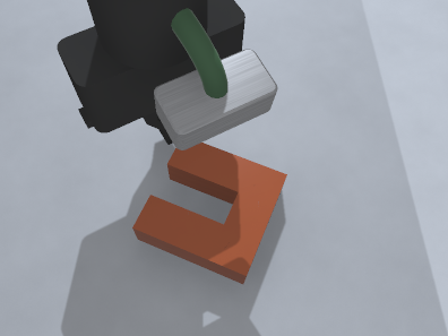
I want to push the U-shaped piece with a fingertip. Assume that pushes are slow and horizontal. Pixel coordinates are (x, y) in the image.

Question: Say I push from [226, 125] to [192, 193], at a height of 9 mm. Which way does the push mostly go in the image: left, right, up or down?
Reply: down

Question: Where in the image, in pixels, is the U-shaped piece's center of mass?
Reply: [216, 209]

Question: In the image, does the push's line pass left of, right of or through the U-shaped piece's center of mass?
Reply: Left of it

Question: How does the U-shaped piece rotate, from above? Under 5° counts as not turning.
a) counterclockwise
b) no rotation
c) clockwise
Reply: a
